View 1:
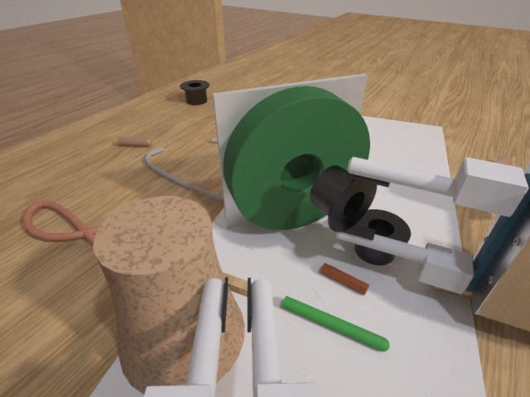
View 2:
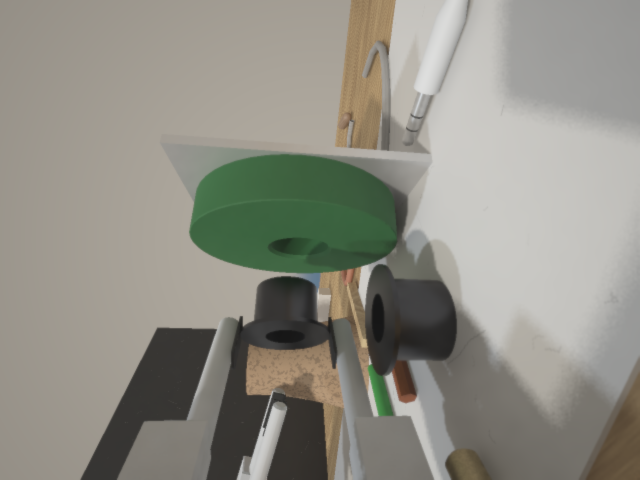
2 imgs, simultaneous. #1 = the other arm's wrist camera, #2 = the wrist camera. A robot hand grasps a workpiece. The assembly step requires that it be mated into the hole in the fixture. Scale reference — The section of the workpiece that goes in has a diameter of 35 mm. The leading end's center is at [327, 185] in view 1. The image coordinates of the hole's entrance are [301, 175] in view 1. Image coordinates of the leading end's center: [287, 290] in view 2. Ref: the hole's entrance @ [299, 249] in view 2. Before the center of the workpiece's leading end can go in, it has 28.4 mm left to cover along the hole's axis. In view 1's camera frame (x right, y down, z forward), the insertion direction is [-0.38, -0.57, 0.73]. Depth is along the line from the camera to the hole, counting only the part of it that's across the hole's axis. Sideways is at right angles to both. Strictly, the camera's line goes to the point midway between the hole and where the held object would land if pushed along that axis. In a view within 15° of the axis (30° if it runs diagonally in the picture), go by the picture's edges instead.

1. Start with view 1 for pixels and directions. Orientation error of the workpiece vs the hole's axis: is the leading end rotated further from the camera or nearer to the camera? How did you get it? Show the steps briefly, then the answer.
Leading end at [327, 185]
20 mm back along its center line: [346, 199]
If it were straight, that would be at [341, 201]
The difference has a component of 2.9 px further from the camera
At about 0.89 px/mm, that's 2.9 / 0.89 = 3.3 mm
Its tail end leans asin(3.3 / 20) = 9° that way, so its leading end points nearer to the camera
=> nearer

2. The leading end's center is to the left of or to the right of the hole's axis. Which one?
right

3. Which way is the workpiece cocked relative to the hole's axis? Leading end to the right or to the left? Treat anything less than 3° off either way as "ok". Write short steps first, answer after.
Leading end at [327, 185]
20 mm back along its center line: [346, 199]
If it were straight, that would be at [341, 201]
The difference has a component of 5.4 px to the right
At about 1.41 px/mm, that's 5.4 / 1.41 = 3.8 mm
Its tail end leans asin(3.8 / 20) = 11° that way, so its leading end points to the left
=> left

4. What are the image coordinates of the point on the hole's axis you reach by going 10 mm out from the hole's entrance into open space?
[307, 182]

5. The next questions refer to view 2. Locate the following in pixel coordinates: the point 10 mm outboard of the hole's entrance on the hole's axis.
[299, 264]

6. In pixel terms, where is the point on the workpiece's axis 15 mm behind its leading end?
[286, 315]

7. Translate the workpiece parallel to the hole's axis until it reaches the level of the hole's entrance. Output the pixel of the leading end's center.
[289, 244]

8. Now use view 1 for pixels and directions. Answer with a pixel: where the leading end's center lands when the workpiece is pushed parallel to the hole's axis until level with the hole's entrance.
[310, 167]
